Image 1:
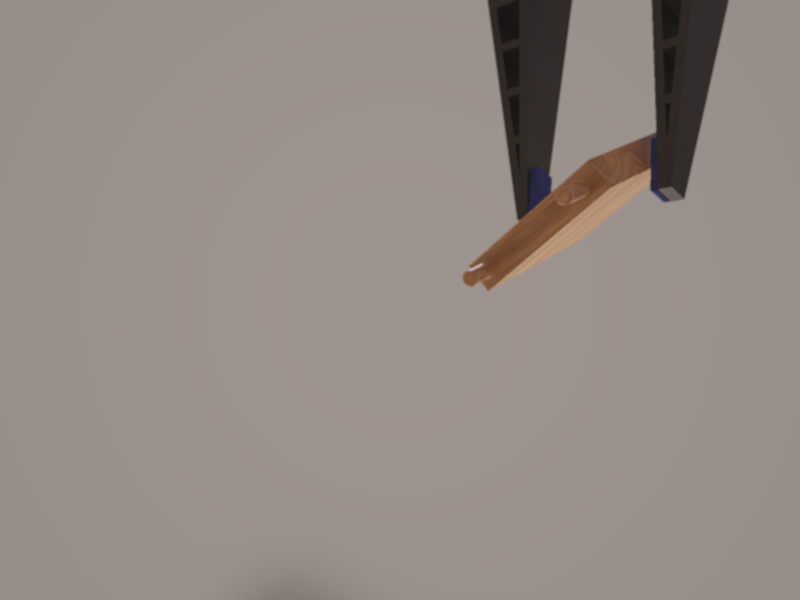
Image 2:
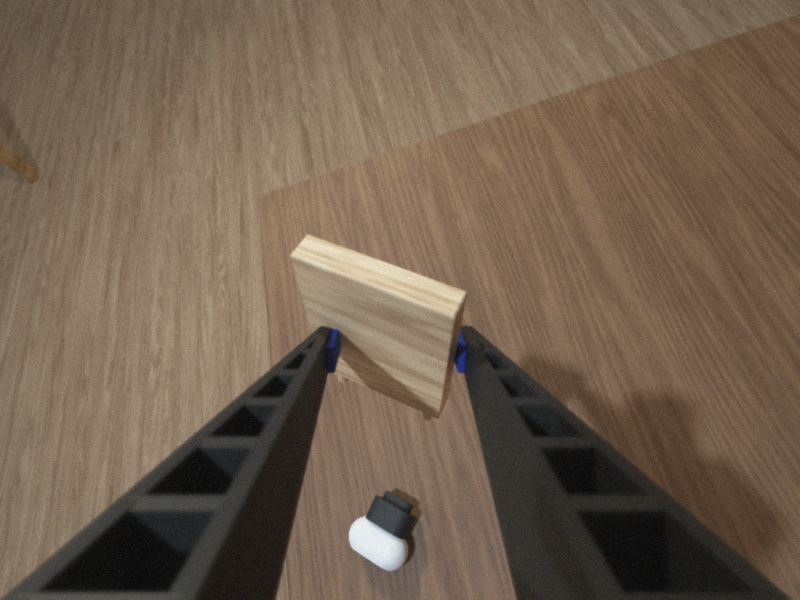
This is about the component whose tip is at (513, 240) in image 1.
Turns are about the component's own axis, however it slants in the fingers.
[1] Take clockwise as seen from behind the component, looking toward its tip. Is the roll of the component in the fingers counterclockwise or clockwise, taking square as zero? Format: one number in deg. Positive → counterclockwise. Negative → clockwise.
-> -26
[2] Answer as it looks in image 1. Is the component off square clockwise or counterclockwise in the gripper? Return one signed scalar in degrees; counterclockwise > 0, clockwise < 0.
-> 26
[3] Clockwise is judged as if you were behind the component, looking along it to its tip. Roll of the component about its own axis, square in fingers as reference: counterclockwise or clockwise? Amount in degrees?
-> Clockwise, 26 deg
